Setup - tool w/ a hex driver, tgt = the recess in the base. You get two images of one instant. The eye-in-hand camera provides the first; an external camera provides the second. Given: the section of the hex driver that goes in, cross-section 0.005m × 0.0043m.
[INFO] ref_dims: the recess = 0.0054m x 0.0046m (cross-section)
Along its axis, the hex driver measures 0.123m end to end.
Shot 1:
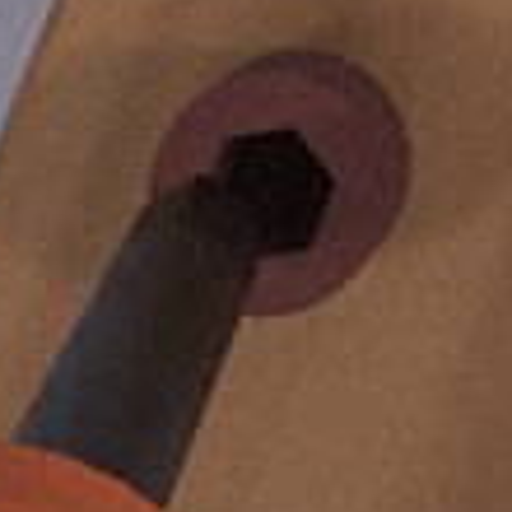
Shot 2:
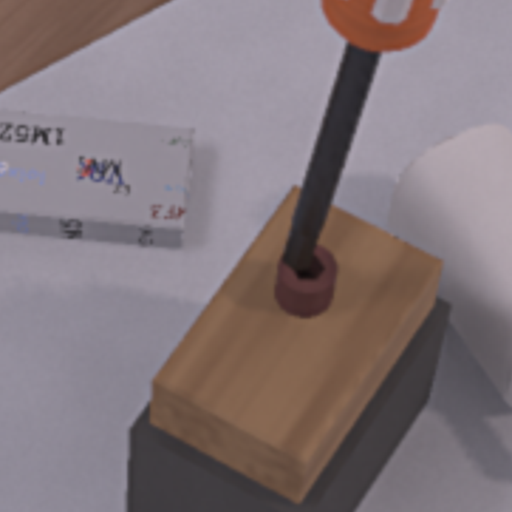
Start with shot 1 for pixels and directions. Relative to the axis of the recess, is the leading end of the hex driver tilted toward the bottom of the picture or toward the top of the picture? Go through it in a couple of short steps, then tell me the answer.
Leading end at (200, 239)
30 mm back along its center line: (105, 439)
If it were straight, that would be at (7, 412)
The difference has a component of 27.5 px toward the bottom of the picture
At about 34.83 px/mm, that's 27.5 / 34.83 = 0.8 mm
Its back end leans asin(0.8 / 30) = 2° that way, so its leading end points toward the top of the picture
=> up
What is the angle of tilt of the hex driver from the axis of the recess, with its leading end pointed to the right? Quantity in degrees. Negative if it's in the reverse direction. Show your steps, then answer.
Leading end at (200, 239)
30 mm back along its center line: (105, 439)
If it were straight, that would be at (7, 412)
The difference has a component of 97.2 px to the right
At about 33.45 px/mm, that's 97.2 / 33.45 = 2.9 mm
Its back end leans asin(2.9 / 30) = 6° that way, so its leading end points to the left
=> -6
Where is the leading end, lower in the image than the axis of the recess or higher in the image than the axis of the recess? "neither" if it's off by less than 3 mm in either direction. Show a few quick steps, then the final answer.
Leading end at (200, 239), recess at (267, 194)
Gap along the axis ≈ 3.4 mm
Pushed straight in, it lands at (217, 224)
Its miss has a component of 30.4 px toward the bottom of the picture
Scale that way ≈ 27.09 px/mm
Offset = 30.4 / 27.09 = 1.1 mm
=> neither
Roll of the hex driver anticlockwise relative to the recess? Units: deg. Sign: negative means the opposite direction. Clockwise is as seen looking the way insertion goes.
+21
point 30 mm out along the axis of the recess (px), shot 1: (96, 351)
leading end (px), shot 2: (296, 258)
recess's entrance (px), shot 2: (307, 267)
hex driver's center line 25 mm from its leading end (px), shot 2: (326, 164)
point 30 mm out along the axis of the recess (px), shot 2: (325, 146)
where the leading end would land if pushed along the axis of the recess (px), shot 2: (294, 271)
